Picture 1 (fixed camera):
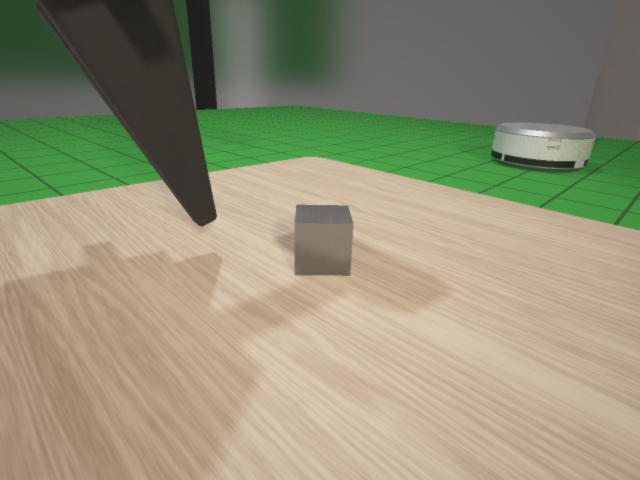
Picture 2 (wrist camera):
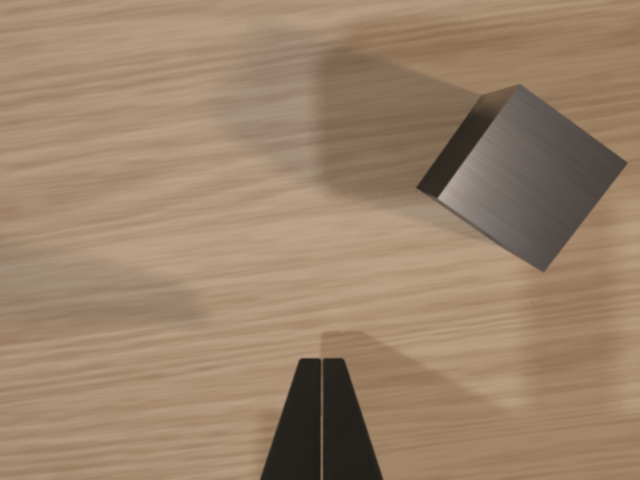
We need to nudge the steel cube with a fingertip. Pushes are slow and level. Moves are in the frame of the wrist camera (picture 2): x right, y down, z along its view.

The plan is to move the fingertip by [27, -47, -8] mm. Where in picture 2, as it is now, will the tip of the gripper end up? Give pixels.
[473, 122]

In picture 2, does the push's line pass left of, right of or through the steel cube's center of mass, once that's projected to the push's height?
Left of it

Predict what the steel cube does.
It slides, and turns clockwise by about 50° (seen from above).
